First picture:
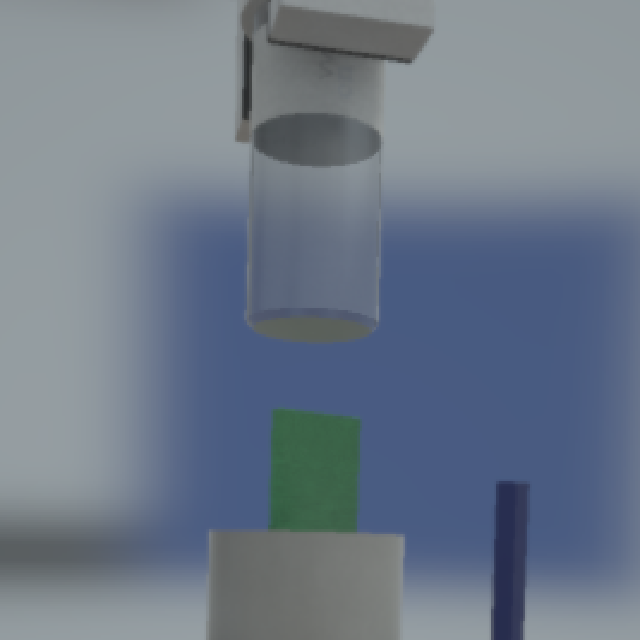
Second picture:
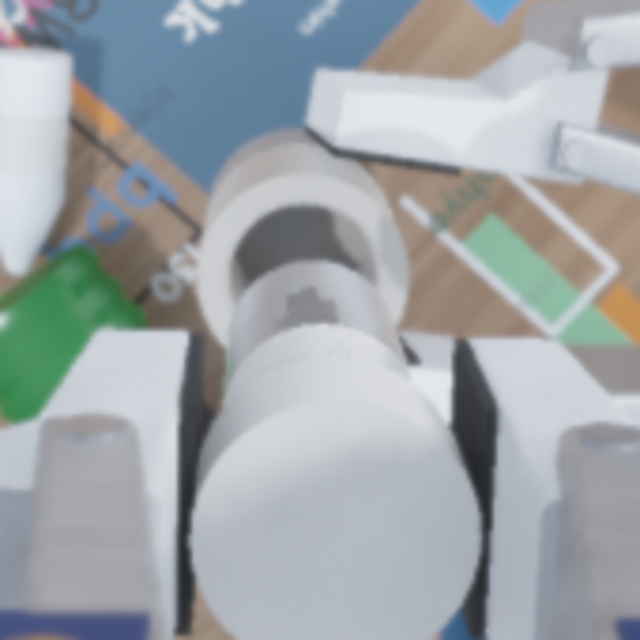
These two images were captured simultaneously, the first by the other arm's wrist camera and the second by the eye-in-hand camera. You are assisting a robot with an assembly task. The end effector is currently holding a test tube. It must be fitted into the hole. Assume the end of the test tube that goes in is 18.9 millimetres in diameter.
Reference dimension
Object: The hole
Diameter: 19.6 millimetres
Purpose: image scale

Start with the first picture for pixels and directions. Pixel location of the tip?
(312, 330)
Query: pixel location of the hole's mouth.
(306, 533)
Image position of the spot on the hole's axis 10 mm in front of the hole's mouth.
(308, 463)
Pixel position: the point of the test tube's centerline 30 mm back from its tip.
(317, 121)
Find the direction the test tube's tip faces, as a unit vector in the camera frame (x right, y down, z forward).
[-0.03, 1.00, -0.01]
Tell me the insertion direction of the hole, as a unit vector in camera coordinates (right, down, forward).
[-0.02, 1.00, -0.01]
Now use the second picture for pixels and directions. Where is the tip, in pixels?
(311, 340)
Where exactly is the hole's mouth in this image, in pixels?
(303, 278)
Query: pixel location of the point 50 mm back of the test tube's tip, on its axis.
(333, 514)
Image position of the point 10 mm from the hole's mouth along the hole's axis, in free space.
(305, 297)
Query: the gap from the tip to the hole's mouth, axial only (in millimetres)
29.0 mm
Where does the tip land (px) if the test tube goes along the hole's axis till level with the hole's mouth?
(304, 278)
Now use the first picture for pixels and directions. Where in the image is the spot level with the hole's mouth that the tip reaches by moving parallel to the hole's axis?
(307, 533)
